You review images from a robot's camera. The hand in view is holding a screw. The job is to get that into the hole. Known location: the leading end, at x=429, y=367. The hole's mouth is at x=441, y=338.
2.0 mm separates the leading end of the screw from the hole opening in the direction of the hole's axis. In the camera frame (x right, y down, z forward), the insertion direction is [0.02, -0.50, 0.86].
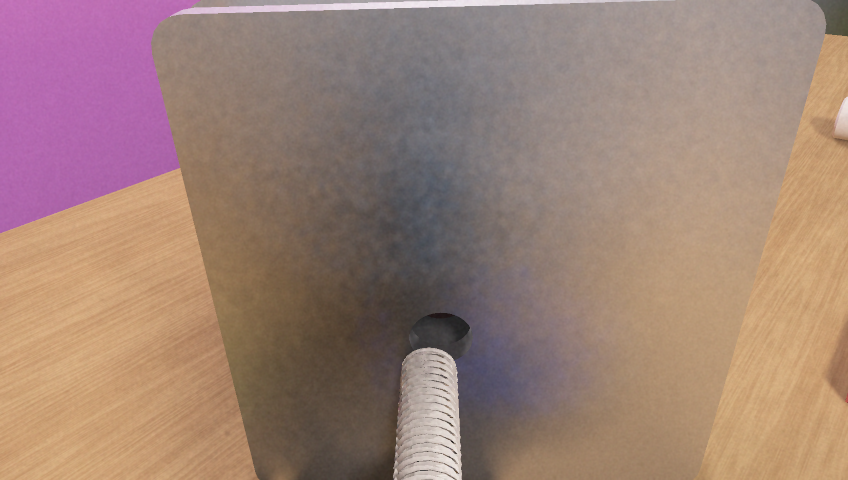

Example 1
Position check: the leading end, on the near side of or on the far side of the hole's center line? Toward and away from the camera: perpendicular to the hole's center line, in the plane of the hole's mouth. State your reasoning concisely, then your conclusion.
Leading end at x=429, y=367, hole at x=441, y=338
Gap along the axis ≈ 2.0 mm
Pushed straight in, it lands at x=429, y=361
Its miss has a component of 23.3 px to the far side
Scale that way ≈ 3.66 px/mm
Offset = 23.3 / 3.66 = 6.4 mm
Final answer: far side
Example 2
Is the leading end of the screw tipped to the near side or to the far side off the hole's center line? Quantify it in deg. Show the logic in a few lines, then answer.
If it were straight, the screw would be seen about 42° from end-on
It's seen about 42° from end-on
Its rear end leans 42 - 42 = 0°
Final answer: 0°
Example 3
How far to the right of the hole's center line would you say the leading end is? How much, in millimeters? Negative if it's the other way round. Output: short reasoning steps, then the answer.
Leading end at x=429, y=367, hole at x=441, y=338
Gap along the axis ≈ 2.0 mm
Pushed straight in, it lands at x=429, y=361
Its miss has a component of 12.0 px left
Scale that way ≈ 4.73 px/mm
Offset = 12.0 / 4.73 = 2.5 mm
Final answer: -2.5
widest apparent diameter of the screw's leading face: 54 px
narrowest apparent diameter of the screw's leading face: 41 px
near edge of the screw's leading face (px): x=428, y=346
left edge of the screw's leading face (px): x=401, y=367
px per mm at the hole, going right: 4.8
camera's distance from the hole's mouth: 13.1 cm
